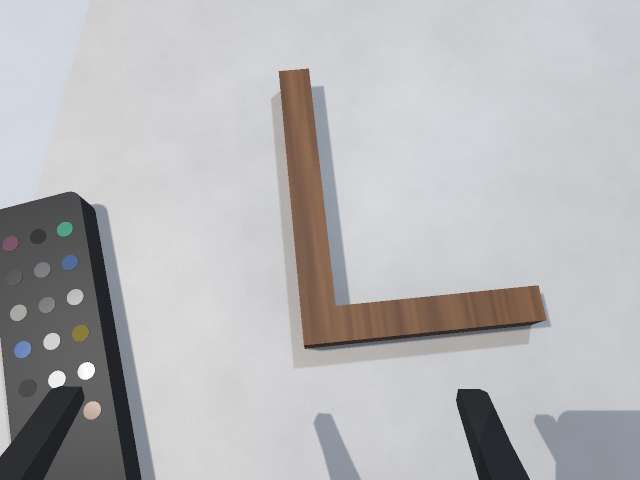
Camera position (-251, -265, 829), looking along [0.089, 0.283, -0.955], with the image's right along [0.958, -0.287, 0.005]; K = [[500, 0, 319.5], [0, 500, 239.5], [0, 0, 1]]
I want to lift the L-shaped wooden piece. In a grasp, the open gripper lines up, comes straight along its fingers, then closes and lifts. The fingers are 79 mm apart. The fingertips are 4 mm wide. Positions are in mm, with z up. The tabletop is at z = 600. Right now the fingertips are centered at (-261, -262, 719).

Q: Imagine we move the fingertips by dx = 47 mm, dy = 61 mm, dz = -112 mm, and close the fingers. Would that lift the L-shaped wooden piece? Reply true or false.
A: true

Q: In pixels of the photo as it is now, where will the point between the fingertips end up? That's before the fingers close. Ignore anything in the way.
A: (354, 234)

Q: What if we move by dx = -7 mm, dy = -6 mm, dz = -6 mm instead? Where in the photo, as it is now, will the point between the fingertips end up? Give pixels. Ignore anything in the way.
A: (247, 430)

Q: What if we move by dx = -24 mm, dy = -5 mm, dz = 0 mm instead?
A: (162, 453)
